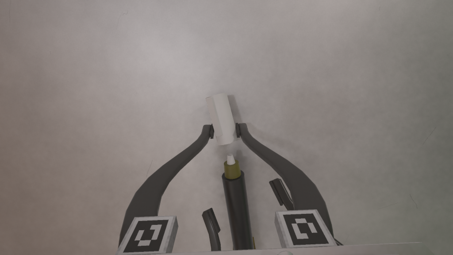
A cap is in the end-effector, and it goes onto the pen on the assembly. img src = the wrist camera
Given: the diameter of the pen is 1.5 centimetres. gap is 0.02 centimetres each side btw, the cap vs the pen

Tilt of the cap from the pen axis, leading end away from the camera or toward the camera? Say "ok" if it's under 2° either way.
Toward
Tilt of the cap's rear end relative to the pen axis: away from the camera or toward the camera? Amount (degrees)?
10° away
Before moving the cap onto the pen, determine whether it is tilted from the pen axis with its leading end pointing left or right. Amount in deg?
6° right
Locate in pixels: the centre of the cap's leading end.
[228, 141]
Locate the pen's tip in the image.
[230, 154]
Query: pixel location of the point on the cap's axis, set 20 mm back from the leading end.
[222, 119]
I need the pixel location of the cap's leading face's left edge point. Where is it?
[217, 144]
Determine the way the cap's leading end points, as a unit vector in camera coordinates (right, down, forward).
[0.25, 0.96, 0.08]
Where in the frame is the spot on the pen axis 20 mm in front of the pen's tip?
[226, 133]
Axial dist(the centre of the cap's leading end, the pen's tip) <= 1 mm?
No
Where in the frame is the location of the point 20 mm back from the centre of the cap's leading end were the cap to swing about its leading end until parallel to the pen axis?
[224, 119]
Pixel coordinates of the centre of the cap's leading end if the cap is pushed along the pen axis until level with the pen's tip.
[230, 154]
